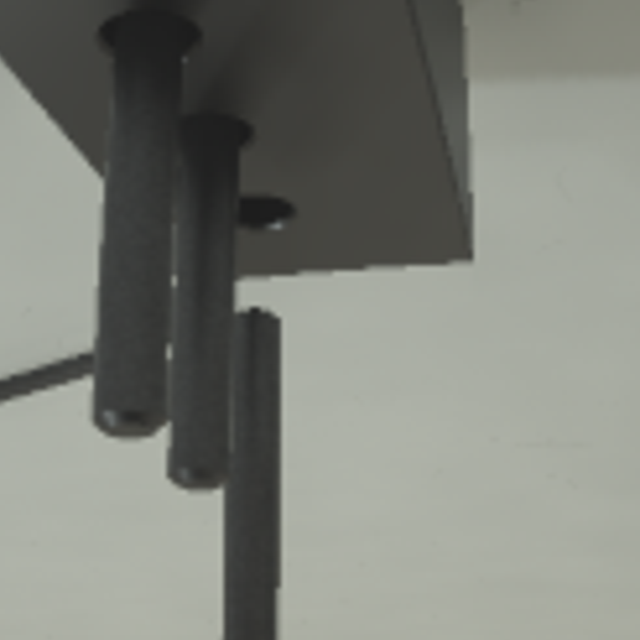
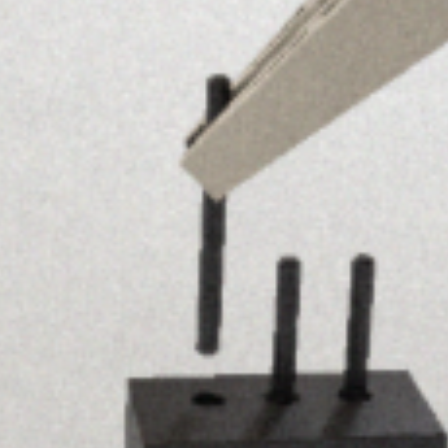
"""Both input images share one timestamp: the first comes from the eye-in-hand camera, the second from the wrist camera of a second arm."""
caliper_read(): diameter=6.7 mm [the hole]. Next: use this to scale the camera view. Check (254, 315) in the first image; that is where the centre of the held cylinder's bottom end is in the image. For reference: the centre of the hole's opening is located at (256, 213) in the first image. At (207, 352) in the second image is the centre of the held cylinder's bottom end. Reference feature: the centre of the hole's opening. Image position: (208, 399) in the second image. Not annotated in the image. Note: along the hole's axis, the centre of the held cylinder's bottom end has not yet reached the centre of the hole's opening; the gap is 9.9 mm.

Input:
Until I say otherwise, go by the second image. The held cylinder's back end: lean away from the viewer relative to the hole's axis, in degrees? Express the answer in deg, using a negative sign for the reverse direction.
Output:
0
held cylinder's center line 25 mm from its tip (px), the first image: (251, 593)
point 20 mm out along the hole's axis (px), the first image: (252, 421)
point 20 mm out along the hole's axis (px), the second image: (212, 304)
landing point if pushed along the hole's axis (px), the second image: (205, 398)
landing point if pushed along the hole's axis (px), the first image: (256, 216)
